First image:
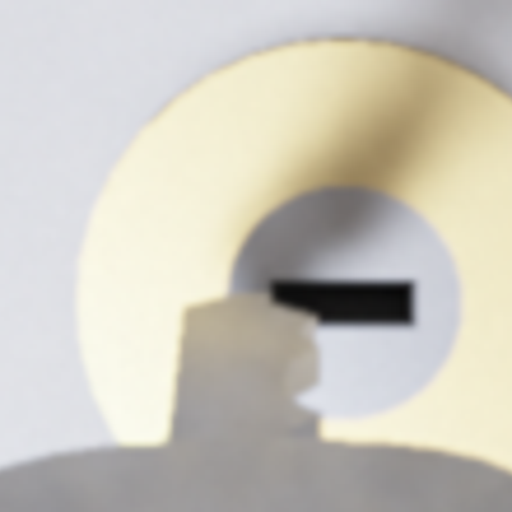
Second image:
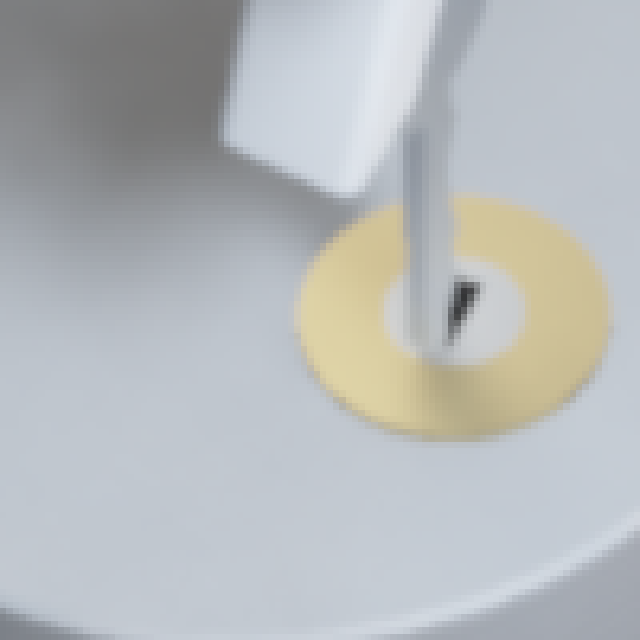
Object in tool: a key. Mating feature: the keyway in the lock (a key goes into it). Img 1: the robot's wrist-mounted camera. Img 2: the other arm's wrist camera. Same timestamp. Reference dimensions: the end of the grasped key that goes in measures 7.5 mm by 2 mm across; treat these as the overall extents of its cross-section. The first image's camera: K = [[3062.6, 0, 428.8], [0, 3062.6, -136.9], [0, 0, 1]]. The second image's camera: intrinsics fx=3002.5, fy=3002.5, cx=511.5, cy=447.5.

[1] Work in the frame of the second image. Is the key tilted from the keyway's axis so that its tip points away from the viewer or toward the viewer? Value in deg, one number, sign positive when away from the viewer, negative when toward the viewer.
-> -3
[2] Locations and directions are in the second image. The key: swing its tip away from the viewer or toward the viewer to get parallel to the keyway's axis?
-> Away
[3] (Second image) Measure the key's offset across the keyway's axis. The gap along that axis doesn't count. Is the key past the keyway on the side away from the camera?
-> No
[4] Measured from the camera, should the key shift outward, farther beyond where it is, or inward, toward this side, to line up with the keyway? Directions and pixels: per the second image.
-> Outward
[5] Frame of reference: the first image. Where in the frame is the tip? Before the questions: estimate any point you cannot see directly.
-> [250, 310]
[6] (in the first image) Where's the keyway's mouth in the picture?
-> [343, 303]
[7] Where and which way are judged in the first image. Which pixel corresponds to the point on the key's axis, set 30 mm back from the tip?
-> [247, 459]
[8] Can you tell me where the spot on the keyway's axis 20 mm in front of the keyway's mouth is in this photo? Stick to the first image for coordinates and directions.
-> [332, 397]
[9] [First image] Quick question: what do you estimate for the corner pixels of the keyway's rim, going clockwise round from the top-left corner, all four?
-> [271, 279], [416, 279], [416, 327], [271, 327]
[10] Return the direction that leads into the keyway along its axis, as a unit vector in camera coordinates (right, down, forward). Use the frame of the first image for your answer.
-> [0.00, -0.09, 1.00]
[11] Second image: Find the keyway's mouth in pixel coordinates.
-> [454, 311]
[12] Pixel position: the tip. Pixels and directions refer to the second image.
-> [433, 340]
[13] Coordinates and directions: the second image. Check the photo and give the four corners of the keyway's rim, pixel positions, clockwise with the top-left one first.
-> [457, 276], [483, 284], [451, 346], [424, 337]
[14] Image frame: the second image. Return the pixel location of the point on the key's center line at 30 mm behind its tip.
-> [430, 102]
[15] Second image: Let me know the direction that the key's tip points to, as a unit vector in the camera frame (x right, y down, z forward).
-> [-0.01, 0.65, 0.76]
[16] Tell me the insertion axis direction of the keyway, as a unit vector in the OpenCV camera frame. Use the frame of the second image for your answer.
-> [0.00, 0.61, 0.79]
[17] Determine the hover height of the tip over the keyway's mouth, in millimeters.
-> 1.5 mm
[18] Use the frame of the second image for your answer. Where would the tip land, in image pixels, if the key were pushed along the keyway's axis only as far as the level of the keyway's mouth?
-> [433, 350]
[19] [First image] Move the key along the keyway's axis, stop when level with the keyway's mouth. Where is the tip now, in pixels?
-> [251, 304]
